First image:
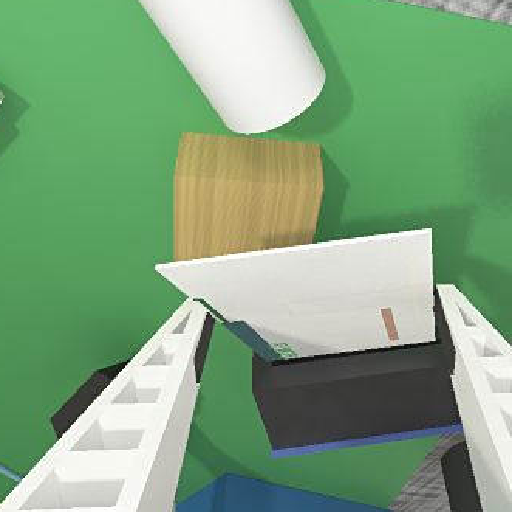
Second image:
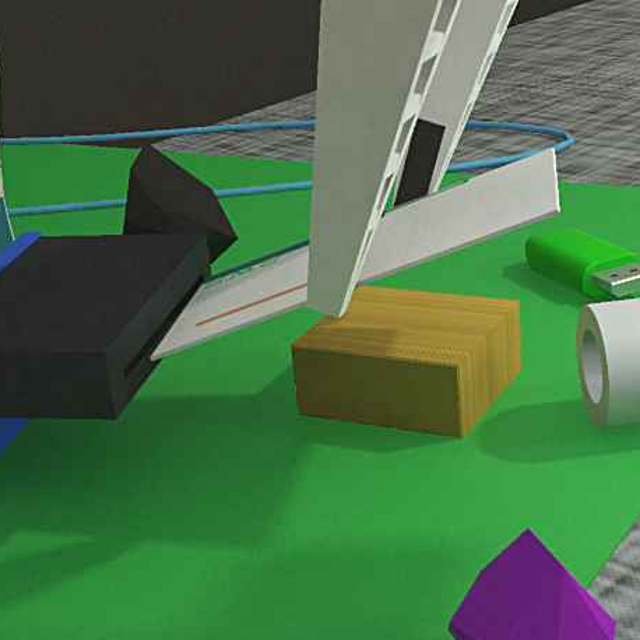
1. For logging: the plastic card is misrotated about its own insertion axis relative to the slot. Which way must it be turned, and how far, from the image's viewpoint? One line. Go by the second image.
counterclockwise 3 degrees
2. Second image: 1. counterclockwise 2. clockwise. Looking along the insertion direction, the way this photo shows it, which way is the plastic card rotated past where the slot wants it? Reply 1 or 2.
2
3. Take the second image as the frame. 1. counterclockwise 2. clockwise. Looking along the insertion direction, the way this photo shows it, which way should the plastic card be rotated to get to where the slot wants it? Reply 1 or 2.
1
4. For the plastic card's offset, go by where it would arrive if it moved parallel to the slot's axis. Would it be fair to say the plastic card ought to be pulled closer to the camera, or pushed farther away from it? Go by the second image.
pulled
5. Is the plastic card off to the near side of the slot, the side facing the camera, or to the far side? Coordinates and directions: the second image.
far
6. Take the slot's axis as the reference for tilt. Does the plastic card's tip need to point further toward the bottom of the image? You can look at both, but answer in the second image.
No
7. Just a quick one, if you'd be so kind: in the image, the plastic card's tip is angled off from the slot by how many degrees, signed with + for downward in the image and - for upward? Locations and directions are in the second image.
+19°
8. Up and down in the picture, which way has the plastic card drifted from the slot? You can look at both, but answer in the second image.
Up
